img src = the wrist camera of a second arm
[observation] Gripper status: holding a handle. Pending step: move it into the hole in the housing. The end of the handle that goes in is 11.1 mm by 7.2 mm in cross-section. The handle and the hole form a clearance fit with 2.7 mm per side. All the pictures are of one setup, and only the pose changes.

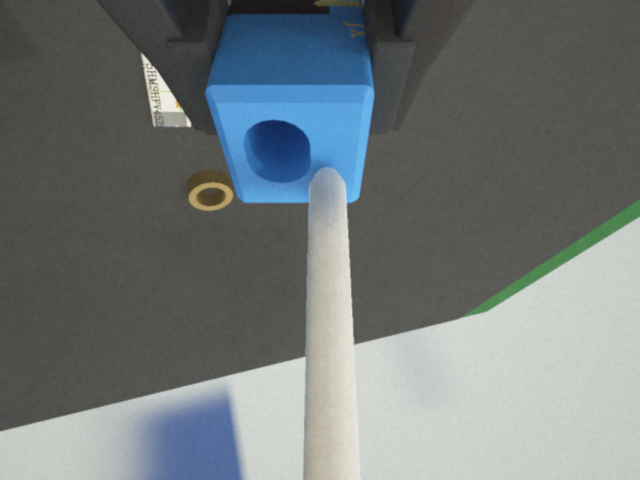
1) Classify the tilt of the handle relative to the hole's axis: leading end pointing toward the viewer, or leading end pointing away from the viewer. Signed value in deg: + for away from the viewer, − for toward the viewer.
0.0
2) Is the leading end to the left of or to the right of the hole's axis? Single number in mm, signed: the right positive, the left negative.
10.0
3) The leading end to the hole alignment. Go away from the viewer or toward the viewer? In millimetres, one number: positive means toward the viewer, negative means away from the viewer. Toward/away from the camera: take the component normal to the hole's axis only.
6.0
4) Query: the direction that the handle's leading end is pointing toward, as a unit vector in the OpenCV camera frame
[0.00, -0.85, 0.53]

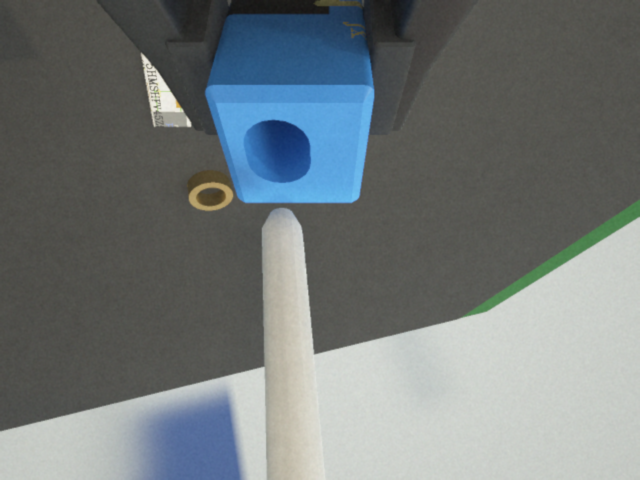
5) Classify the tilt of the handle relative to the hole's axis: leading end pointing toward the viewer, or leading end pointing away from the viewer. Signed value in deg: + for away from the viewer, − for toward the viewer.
1.1
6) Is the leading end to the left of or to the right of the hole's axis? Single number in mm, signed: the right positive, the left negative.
1.7
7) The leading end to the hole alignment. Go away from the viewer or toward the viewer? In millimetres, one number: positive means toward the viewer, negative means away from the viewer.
6.3
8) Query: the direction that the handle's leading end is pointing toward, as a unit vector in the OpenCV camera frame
[-0.10, -0.84, 0.53]
